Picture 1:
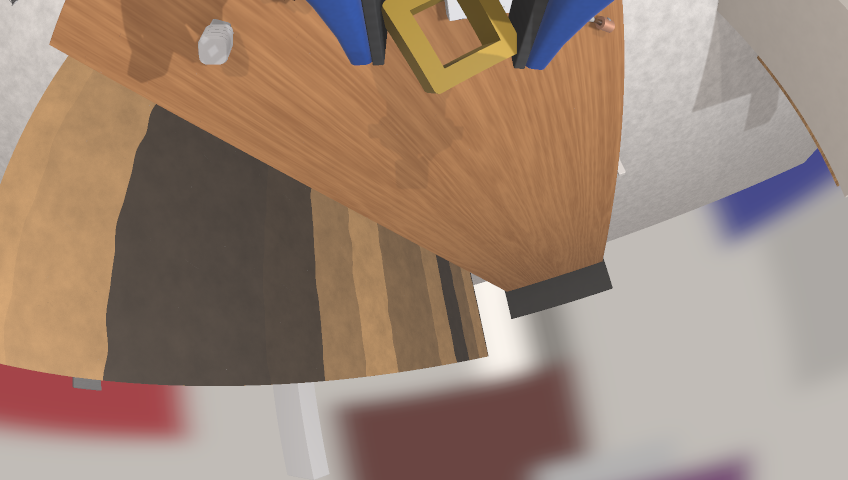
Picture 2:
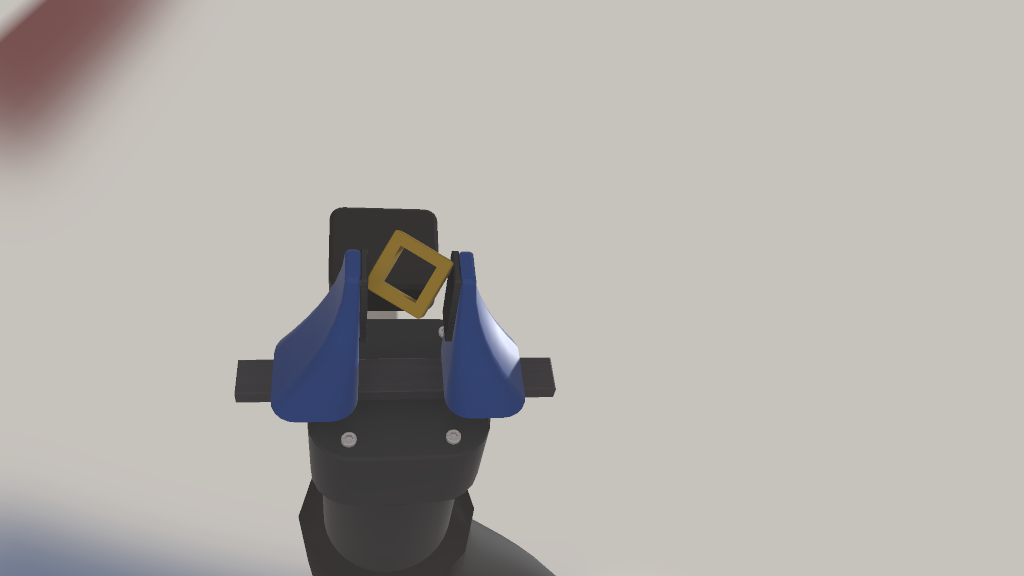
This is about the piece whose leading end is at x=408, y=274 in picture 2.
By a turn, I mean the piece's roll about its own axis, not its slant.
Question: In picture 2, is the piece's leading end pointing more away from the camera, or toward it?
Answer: Toward
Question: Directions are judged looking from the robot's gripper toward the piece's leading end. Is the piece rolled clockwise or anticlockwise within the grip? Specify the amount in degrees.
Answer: Anticlockwise, 30°
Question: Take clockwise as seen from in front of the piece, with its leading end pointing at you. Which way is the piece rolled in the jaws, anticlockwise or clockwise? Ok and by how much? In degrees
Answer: Clockwise, 30°
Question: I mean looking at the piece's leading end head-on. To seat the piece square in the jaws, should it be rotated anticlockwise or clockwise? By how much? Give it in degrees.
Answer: Anticlockwise, 30°
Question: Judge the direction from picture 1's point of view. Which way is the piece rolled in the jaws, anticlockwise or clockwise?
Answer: Anticlockwise
